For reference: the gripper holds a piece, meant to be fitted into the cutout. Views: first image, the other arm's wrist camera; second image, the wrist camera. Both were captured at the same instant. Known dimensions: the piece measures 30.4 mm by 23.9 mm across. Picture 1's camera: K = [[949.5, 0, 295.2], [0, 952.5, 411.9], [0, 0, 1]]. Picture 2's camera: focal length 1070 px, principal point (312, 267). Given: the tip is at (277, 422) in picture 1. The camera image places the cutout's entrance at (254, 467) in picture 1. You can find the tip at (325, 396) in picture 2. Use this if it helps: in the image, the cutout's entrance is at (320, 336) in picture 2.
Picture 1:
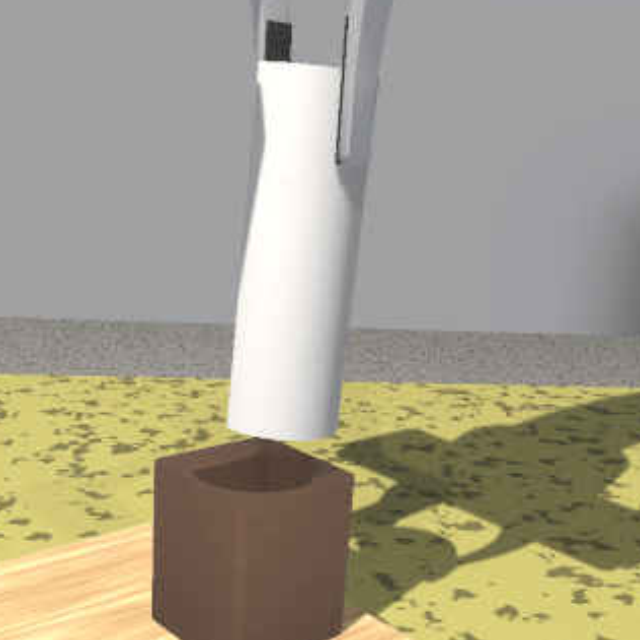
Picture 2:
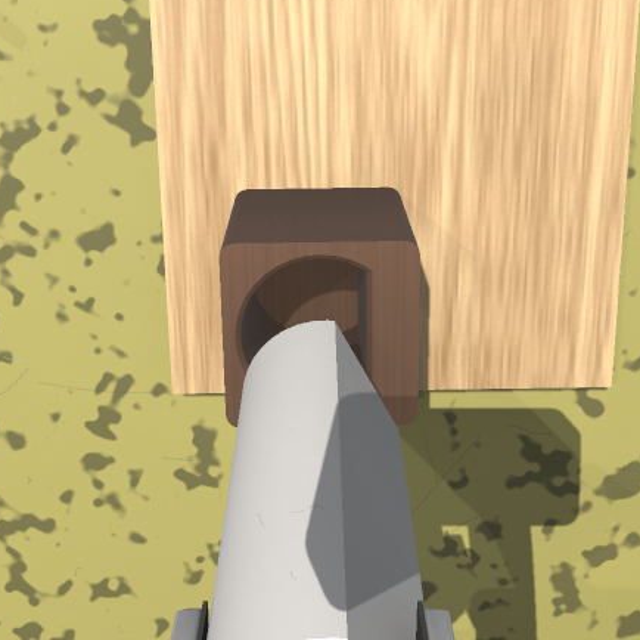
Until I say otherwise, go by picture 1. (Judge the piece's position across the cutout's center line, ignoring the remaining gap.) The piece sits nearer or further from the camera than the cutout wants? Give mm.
Further, 5.5 mm.
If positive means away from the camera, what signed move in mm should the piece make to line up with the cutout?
-5.5 mm
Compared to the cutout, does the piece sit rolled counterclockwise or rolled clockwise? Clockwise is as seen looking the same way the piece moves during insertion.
Counterclockwise
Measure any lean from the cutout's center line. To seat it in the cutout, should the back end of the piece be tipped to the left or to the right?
left
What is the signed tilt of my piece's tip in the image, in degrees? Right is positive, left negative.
-2°
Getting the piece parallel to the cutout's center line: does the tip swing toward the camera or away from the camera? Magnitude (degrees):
Away, 1°
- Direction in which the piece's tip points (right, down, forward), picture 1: [-0.10, 0.96, 0.27]
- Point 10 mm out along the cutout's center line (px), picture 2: (321, 356)
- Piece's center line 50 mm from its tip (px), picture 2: (328, 561)
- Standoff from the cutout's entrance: 10.6 mm
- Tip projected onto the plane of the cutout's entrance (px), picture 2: (324, 374)
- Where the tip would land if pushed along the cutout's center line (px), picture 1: (275, 461)
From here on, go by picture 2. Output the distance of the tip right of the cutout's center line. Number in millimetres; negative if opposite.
+0.5
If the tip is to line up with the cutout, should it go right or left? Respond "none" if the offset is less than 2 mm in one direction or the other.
none
